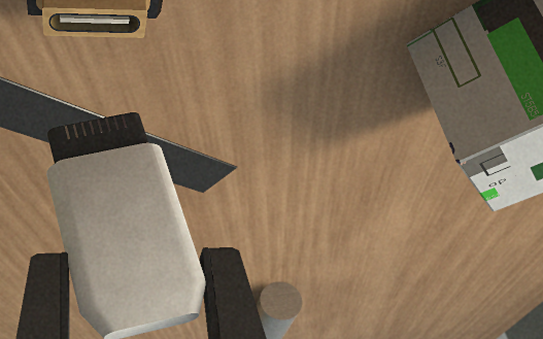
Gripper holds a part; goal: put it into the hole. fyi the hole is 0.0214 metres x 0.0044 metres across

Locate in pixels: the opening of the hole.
(94, 23)

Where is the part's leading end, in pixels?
(93, 124)

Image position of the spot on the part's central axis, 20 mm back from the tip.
(115, 201)

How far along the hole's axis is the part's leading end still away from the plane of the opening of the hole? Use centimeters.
3.10 cm

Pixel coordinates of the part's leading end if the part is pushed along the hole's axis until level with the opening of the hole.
(90, 23)

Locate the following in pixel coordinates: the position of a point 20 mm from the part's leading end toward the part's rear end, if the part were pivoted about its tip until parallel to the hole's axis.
(96, 202)

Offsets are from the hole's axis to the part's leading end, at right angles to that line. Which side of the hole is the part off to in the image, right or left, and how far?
Left, 1.0 mm

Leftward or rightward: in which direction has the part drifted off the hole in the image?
Leftward

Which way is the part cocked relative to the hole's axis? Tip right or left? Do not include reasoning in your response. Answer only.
left

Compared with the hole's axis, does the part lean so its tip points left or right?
left

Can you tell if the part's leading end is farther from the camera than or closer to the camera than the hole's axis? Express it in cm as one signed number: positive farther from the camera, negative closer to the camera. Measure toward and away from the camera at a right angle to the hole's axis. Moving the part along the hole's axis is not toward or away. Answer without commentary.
-0.01

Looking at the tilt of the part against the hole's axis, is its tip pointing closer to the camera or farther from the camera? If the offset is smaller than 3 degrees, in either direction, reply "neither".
neither

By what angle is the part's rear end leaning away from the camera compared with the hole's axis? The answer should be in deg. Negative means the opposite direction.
1
